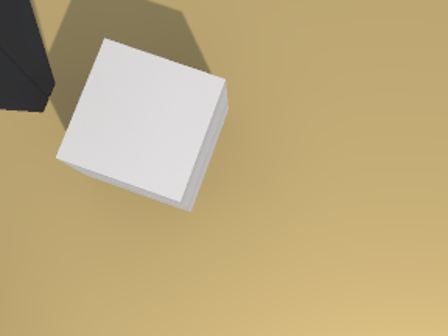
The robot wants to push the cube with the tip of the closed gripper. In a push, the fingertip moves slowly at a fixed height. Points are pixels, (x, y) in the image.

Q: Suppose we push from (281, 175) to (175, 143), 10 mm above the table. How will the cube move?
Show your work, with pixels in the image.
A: In the image, it goes mostly left.
The center of mass is at (150, 131). Projected to the push's height, it's at (154, 136).
The push's line passes through the center of mass.
Pushing left, through the center of mass, slides it with almost no turn.
Answer: It slides along with almost no turn.
